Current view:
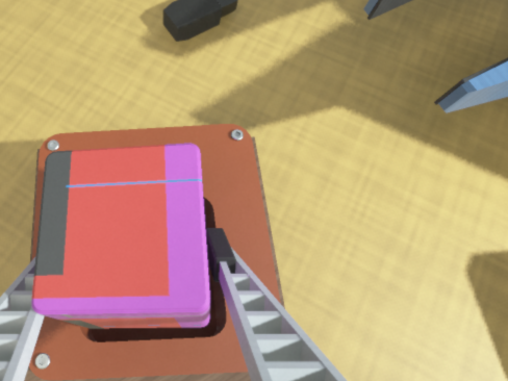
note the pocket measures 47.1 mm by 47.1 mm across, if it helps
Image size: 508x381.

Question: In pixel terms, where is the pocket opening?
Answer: [149, 263]
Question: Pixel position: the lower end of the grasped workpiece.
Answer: [144, 262]
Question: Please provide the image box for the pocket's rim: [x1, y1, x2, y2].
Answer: [79, 193, 229, 343]
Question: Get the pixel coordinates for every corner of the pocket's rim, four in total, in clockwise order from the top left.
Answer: [81, 200], [211, 193], [229, 336], [79, 343]
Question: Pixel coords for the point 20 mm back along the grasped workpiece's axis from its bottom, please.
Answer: [136, 248]
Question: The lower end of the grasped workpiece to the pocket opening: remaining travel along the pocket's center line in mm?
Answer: Unclear from nearly end-on: probably 0 to 10 mm. A side view would help.
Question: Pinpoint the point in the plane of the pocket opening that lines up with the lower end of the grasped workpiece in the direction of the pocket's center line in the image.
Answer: [145, 265]
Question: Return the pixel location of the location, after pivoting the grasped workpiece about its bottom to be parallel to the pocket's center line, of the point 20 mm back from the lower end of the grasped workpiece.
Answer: [142, 247]
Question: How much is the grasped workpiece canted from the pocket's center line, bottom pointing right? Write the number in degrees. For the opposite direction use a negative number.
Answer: 5
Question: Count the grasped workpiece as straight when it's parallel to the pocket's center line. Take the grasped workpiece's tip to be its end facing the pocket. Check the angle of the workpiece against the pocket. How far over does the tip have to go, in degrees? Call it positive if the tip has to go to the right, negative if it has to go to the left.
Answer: -5°
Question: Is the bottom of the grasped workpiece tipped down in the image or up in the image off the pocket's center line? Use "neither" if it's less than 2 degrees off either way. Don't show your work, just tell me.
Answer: neither
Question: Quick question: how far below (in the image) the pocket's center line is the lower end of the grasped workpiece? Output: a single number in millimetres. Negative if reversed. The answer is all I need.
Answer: 1
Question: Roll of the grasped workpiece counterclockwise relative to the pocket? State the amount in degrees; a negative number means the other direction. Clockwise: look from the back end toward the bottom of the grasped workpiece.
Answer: -2
